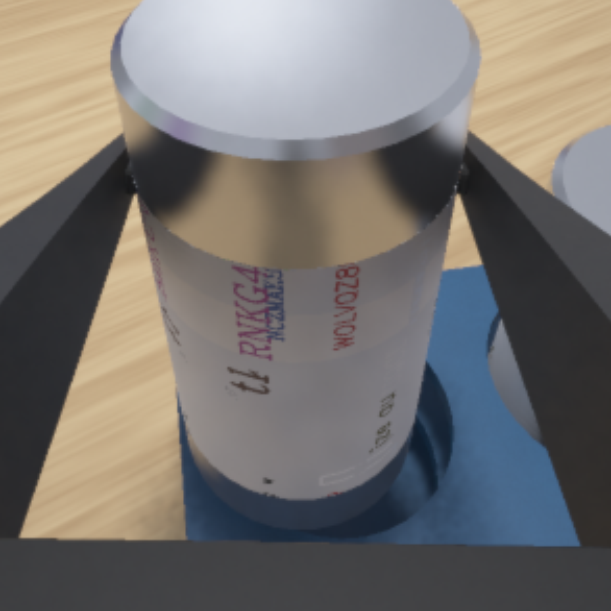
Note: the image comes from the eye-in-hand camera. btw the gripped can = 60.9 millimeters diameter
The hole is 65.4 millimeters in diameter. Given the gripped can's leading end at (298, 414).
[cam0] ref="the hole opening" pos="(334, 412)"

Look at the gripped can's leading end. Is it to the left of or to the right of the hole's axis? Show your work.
Leading end at (298, 414), hole at (334, 412)
Gap along the axis ≈ 2.3 mm
Pushed straight in, it lands at (298, 419)
Its miss has a component of 35.0 px left
Scale that way ≈ 3.63 px/mm
Offset = 35.0 / 3.63 = 9.6 mm
So: Left
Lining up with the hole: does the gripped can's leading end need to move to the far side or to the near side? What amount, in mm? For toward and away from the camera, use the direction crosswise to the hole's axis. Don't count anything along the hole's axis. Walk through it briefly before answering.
Leading end at (298, 414), hole at (334, 412)
Gap along the axis ≈ 2.3 mm
Pushed straight in, it lands at (298, 419)
Its miss has a component of 10.9 px to the near side
Scale that way ≈ 3.4 px/mm
Offset = 10.9 / 3.4 = 3.2 mm
So: 3.2 mm to the far side
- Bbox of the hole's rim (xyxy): [216, 314, 453, 538]
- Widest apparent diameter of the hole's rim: 240 px
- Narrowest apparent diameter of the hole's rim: 219 px
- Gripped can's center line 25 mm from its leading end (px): (298, 363)
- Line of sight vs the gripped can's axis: 29°
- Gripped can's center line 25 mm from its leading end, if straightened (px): (301, 363)
